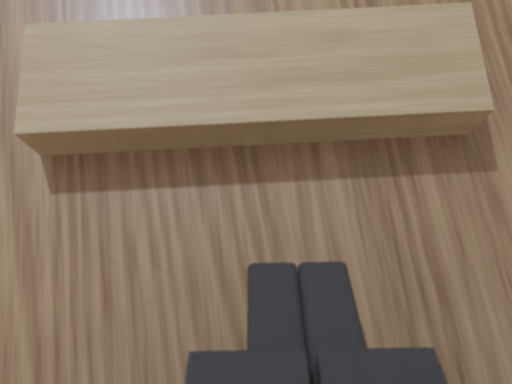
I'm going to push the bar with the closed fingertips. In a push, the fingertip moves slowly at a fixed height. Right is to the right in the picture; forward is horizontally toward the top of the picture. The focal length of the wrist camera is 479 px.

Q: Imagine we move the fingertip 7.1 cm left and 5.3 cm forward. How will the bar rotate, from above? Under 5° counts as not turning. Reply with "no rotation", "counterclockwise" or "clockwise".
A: clockwise

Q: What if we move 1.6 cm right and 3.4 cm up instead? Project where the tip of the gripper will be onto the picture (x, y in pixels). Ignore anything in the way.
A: [390, 274]
